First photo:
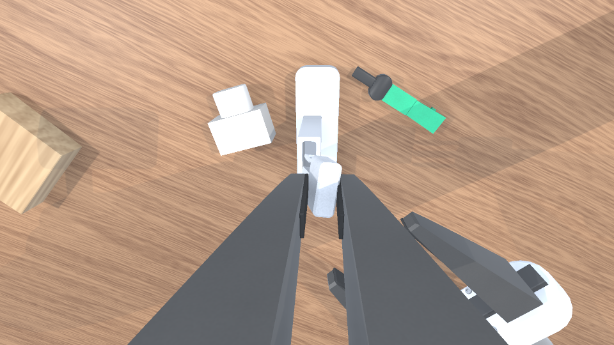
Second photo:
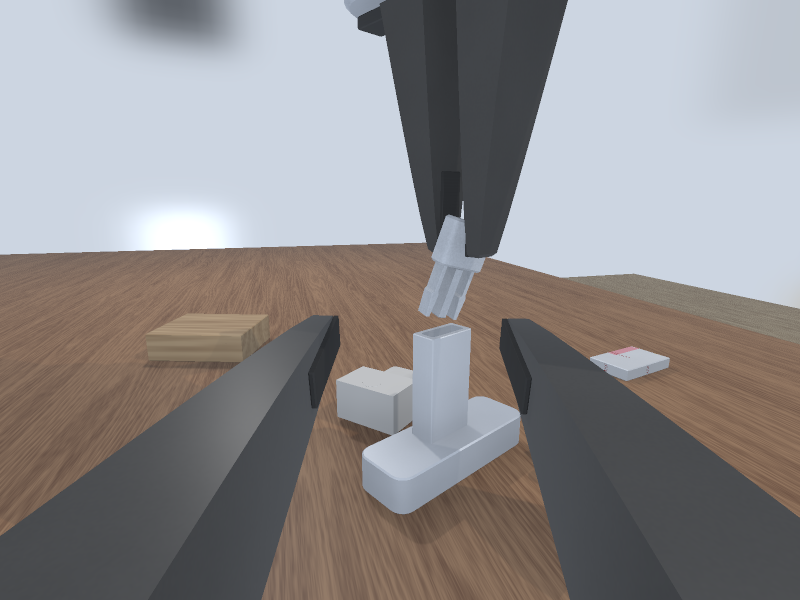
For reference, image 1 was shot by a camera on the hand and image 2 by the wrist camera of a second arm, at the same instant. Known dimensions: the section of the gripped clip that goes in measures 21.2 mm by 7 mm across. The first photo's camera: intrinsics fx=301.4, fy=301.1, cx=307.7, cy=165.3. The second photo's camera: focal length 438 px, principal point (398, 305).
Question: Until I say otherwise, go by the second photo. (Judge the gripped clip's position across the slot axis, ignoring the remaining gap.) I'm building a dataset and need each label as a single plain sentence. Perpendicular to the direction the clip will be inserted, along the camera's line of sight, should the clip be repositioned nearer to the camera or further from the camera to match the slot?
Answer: It should be repositioned further from the camera.
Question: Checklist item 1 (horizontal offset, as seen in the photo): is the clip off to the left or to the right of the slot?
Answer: Left
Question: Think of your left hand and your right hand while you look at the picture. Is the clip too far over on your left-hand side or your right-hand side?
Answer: It's too far over on the left-hand side.
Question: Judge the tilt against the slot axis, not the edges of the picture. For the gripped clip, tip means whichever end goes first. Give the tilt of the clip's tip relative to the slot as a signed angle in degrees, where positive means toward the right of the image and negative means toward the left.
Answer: -18°
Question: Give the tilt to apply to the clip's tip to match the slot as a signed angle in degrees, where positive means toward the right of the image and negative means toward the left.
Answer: +18°
